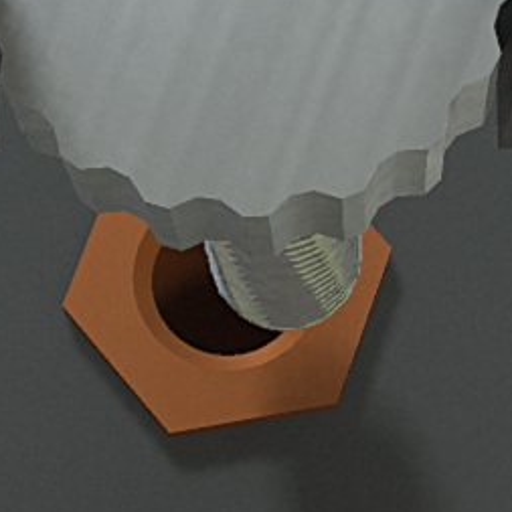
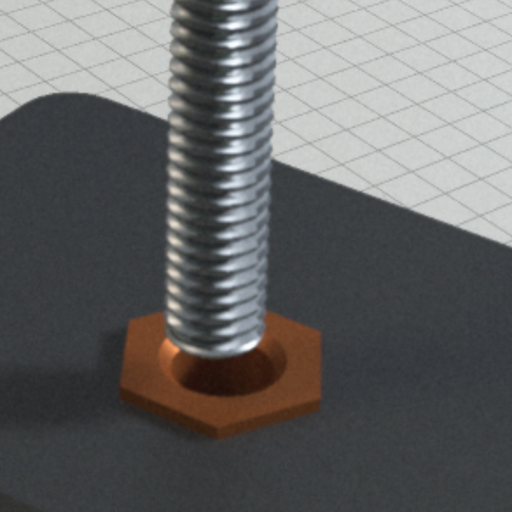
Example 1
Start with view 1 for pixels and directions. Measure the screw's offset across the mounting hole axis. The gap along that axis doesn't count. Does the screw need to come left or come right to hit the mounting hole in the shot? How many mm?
Left, 4.7 mm
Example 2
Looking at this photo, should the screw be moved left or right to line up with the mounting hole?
It should be moved left.
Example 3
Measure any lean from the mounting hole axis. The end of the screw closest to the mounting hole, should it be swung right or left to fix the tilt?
It should be swung left.
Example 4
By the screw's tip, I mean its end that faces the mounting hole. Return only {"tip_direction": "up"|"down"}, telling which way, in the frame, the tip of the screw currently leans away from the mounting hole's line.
{"tip_direction": "up"}
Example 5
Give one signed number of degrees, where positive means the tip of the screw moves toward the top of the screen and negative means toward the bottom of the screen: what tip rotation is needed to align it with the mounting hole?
-2
